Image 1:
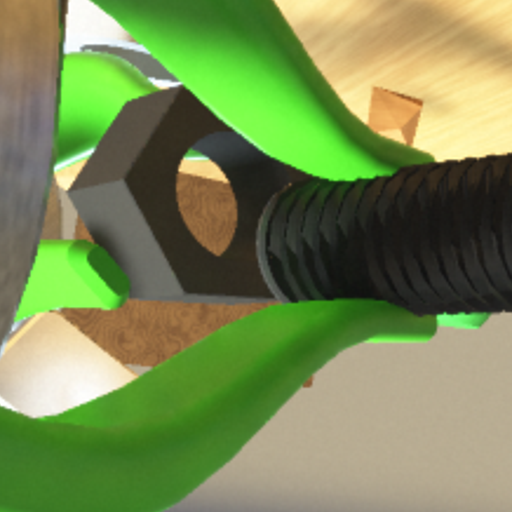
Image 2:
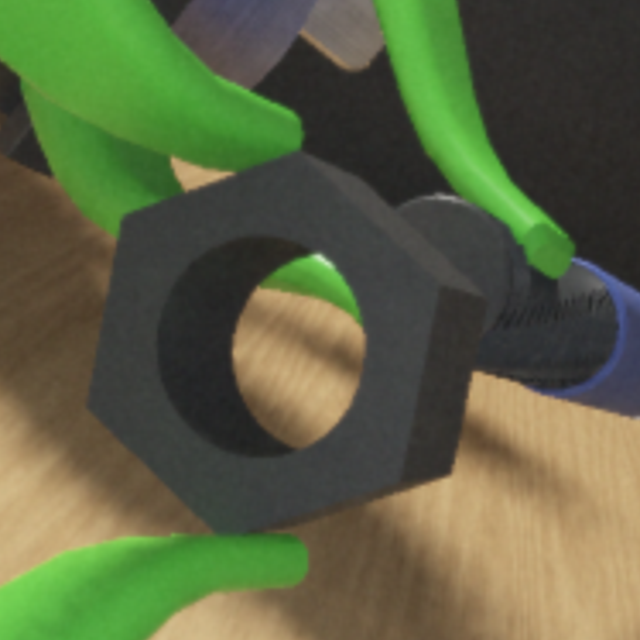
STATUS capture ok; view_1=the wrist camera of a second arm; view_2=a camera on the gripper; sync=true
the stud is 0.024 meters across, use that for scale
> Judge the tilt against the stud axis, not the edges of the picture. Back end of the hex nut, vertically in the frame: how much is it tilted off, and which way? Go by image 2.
2°, down

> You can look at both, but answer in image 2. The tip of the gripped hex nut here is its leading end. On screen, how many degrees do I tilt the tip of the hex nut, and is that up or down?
2°, down

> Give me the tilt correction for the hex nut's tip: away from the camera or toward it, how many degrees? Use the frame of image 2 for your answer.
Toward the camera, 5°

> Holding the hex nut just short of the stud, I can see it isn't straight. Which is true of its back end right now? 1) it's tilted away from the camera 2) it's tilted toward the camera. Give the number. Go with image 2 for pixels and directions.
2

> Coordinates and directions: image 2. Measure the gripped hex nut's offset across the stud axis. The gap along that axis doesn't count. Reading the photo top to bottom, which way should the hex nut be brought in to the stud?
Toward the top

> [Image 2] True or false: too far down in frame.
True

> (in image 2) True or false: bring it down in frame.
False
